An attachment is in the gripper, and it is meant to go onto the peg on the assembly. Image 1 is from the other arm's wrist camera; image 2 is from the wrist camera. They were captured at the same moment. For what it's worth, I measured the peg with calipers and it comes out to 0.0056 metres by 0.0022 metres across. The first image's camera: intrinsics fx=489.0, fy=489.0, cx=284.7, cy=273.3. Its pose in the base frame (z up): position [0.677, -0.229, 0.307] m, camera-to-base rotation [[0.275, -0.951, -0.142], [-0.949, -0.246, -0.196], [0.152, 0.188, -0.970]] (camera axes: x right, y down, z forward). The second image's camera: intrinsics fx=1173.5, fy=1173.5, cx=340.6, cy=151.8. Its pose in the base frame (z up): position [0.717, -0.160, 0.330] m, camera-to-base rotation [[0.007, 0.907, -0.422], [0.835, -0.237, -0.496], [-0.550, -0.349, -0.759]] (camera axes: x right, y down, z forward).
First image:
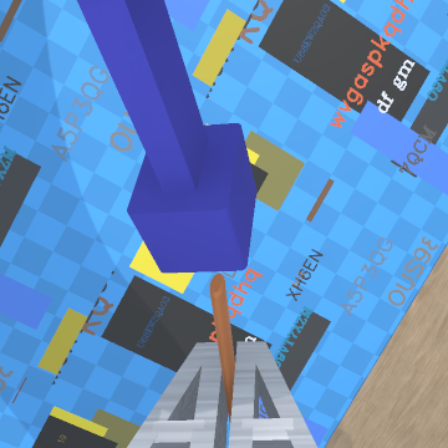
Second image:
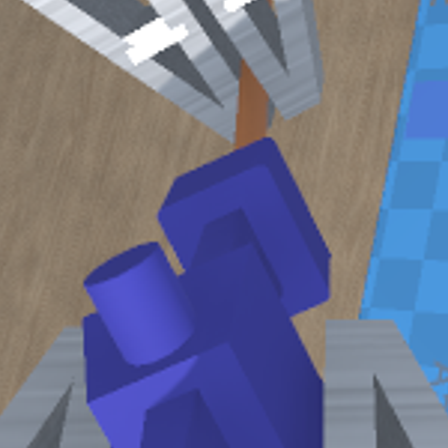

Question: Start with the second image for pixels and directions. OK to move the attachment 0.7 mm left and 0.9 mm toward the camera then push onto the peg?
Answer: Not yet. Tilt the attachment's tail end 3.3 degrees right and 16.3 degrees away from the camera, pivoting on its leading end. Twist it 5.1 degrees counterclockwise, as seen from its tail end. Then make that move, and guide it straight on.

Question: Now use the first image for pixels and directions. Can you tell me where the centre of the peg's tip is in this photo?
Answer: [217, 282]

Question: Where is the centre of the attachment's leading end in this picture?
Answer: [211, 229]

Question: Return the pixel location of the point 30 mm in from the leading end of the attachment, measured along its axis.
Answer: [127, 7]

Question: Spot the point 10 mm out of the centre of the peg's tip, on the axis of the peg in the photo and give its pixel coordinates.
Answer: [209, 225]

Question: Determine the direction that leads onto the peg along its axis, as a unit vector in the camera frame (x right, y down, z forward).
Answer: [0.02, 0.78, 0.62]

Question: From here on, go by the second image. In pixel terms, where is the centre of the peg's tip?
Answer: [249, 168]

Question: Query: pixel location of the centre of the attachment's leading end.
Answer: [252, 219]

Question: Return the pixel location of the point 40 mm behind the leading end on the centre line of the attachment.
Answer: [213, 388]

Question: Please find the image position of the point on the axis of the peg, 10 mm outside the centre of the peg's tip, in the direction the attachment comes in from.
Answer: [246, 219]

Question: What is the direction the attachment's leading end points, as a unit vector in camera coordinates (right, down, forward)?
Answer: [0.00, -0.25, 0.97]

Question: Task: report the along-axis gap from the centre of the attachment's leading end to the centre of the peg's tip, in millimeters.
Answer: 8.6 mm

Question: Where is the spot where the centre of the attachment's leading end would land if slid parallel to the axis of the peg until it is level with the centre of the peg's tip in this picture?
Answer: [254, 175]

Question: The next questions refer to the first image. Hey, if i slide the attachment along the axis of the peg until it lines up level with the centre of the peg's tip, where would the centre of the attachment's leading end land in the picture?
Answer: [217, 277]

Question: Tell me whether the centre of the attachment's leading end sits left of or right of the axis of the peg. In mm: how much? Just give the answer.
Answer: right, 0.2 mm

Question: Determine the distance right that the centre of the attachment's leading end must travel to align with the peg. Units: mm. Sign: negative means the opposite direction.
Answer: -0.2

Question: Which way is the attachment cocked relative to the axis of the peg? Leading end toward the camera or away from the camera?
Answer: away

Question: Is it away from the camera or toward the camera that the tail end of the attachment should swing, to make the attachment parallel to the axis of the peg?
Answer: away
